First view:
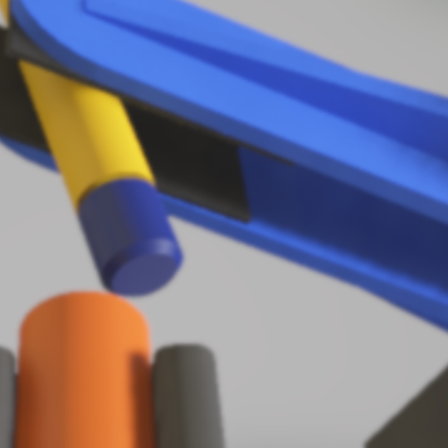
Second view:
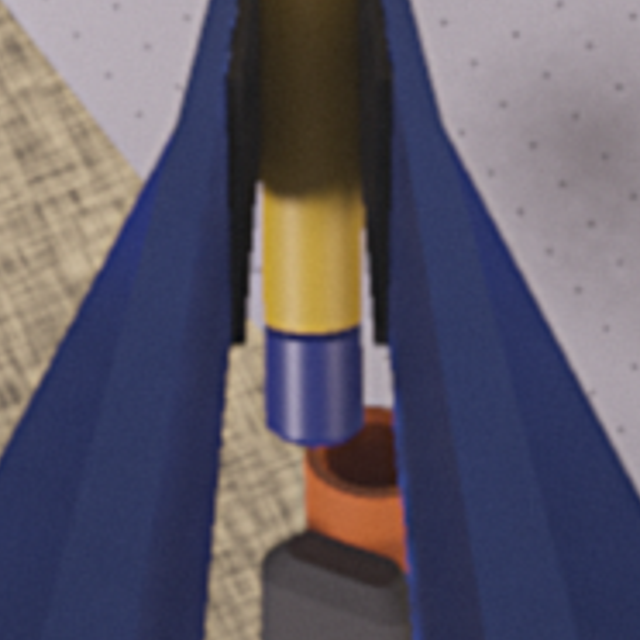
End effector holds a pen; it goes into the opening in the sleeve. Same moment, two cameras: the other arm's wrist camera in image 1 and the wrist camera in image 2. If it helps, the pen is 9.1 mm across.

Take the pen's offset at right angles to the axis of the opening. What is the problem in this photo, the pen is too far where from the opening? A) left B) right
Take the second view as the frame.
A
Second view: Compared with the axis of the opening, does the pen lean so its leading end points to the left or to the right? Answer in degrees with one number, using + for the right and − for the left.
1
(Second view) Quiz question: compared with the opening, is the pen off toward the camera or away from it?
Toward it
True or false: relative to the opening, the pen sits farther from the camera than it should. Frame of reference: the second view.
False
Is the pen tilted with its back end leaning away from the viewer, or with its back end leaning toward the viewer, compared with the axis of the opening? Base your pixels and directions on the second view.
away
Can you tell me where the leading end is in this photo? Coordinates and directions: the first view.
(144, 276)
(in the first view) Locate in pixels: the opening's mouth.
(84, 337)
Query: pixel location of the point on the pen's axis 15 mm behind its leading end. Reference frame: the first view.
(103, 172)
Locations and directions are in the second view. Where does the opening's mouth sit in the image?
(373, 449)
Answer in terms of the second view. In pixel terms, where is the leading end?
(314, 431)
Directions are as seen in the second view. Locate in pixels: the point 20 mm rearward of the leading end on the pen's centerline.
(311, 212)
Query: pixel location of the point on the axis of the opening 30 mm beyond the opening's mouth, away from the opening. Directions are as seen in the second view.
(379, 168)
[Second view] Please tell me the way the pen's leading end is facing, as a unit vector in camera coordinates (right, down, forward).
[0.01, 1.00, 0.06]
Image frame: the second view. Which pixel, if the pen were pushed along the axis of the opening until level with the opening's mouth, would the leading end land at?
(314, 481)
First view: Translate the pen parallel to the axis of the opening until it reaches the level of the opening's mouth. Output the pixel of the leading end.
(147, 314)
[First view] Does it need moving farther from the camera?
Yes.
